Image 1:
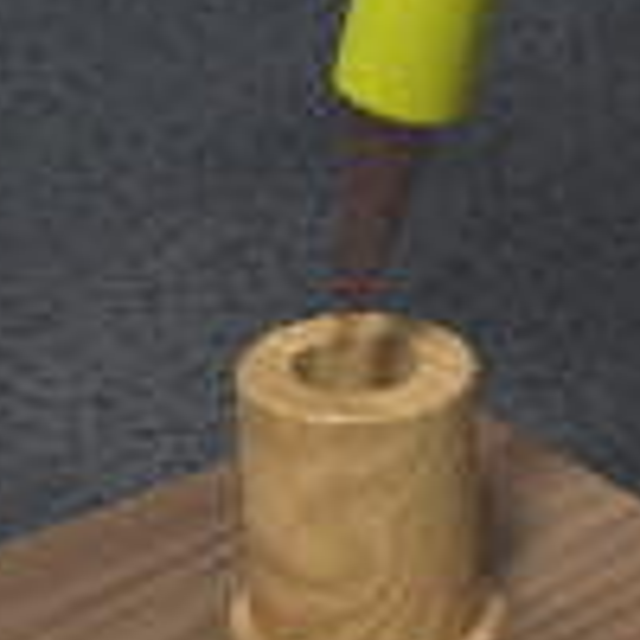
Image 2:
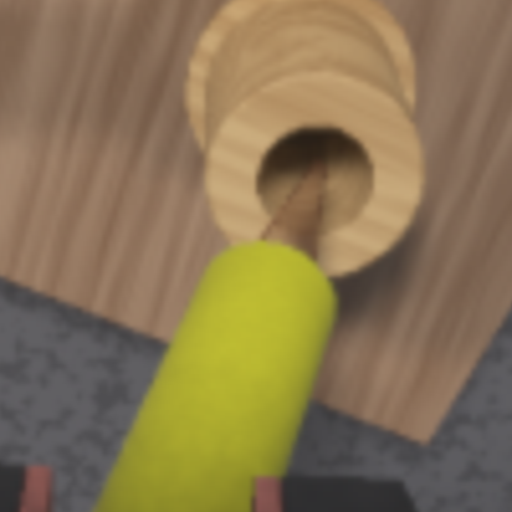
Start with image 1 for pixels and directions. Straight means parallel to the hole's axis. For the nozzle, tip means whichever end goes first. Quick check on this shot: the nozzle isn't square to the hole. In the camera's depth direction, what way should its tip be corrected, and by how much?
Toward the camera, 3°
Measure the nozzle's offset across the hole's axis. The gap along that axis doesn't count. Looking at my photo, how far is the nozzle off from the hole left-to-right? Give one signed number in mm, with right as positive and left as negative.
-1 mm
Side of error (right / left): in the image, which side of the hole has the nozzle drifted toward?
Left
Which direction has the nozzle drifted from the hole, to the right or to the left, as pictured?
It has drifted to the left.
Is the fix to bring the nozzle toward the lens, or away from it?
Away from the lens, 2 mm.
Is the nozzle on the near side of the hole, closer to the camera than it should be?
Yes
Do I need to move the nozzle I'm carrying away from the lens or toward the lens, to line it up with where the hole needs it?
I need to move it away from the lens.
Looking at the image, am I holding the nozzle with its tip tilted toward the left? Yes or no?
Yes
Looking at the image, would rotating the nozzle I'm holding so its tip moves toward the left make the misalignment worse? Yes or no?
Yes
